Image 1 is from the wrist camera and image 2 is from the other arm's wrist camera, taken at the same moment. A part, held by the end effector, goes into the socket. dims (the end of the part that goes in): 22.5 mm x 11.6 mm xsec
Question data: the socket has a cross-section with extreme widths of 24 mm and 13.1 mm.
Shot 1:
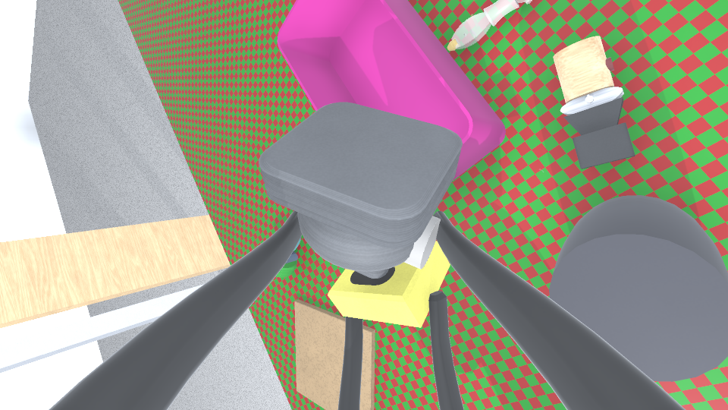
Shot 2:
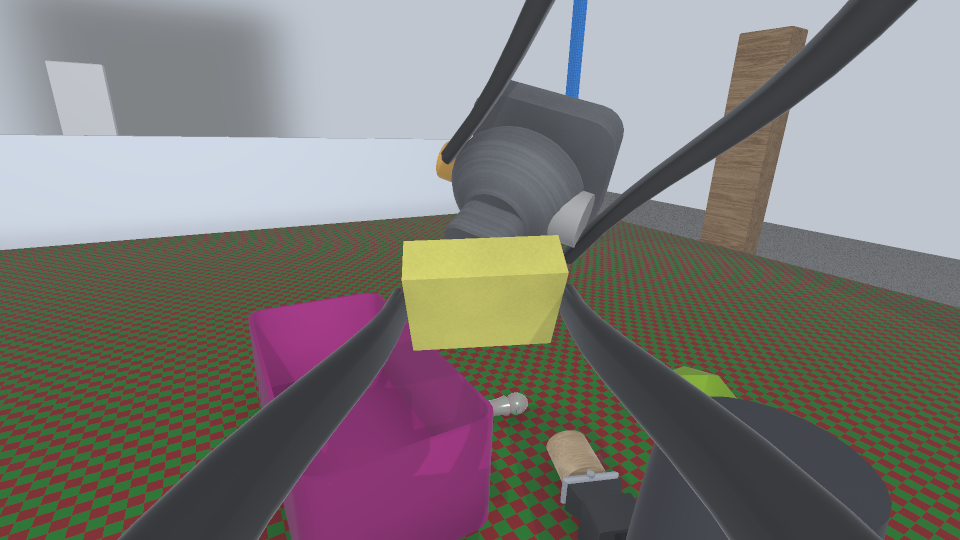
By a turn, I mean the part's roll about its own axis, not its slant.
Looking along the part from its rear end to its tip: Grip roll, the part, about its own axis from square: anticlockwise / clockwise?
clockwise
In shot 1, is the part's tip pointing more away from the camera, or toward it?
away
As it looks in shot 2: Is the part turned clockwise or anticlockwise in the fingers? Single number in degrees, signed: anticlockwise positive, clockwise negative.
28
